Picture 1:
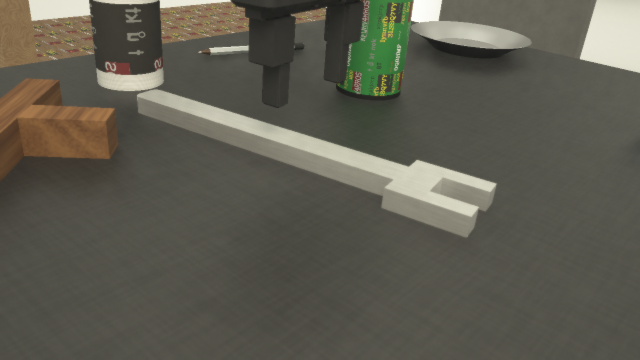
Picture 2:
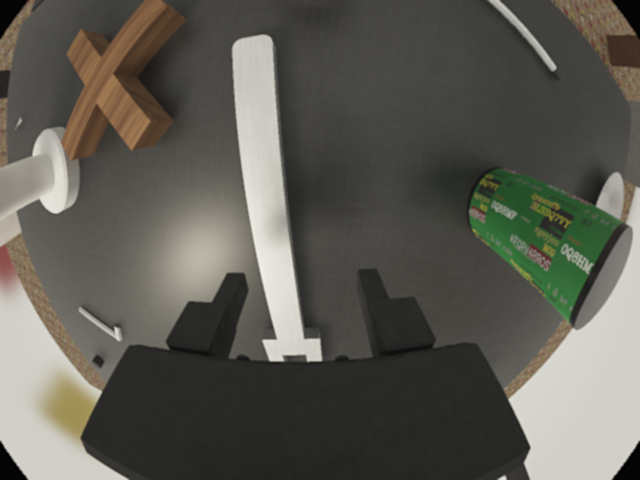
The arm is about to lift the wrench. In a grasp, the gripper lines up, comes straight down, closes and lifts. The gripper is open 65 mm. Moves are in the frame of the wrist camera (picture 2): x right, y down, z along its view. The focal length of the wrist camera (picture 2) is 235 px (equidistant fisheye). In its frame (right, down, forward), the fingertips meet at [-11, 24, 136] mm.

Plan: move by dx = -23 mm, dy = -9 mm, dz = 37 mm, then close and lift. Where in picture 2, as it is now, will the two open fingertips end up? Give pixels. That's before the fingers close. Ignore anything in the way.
[233, 260] and [318, 258]

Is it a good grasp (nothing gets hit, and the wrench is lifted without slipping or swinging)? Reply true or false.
true

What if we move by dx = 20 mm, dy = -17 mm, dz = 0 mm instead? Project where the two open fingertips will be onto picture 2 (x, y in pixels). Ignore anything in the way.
[279, 252] and [389, 248]
